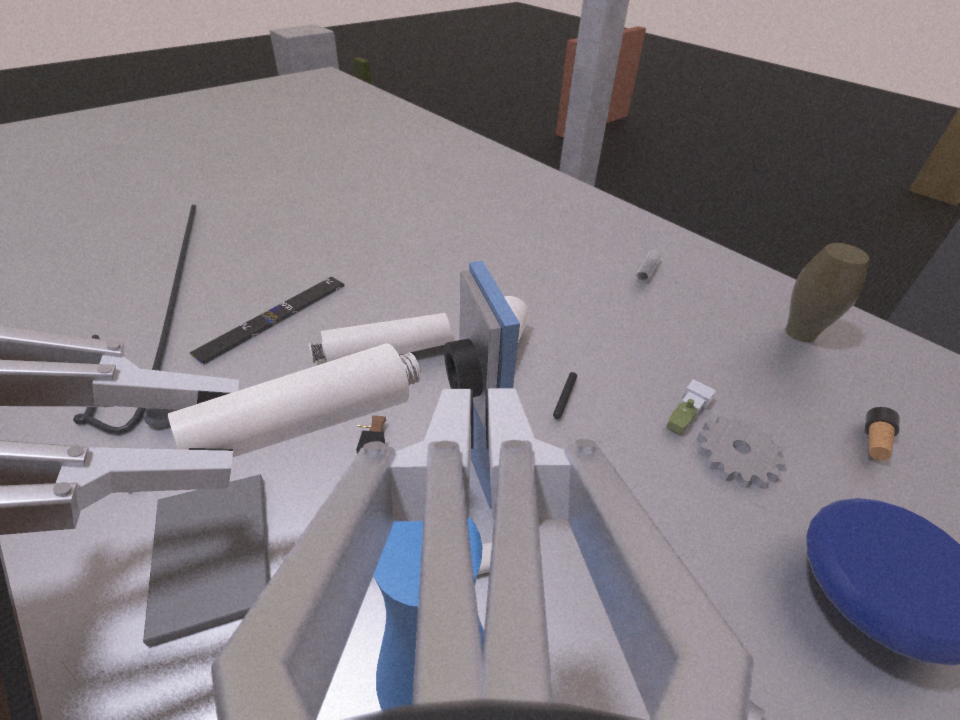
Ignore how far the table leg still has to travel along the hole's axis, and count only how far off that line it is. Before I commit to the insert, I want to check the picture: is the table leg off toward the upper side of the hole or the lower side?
It's off toward the upper side in the picture.
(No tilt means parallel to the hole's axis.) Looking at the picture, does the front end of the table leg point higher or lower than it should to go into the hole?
higher
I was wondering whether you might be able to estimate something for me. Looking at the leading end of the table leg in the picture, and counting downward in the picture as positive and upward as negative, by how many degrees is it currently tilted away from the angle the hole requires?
-6°
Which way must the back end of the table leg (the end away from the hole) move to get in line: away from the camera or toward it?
Away from the camera
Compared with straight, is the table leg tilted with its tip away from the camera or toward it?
It's tilted with its tip away from the camera.
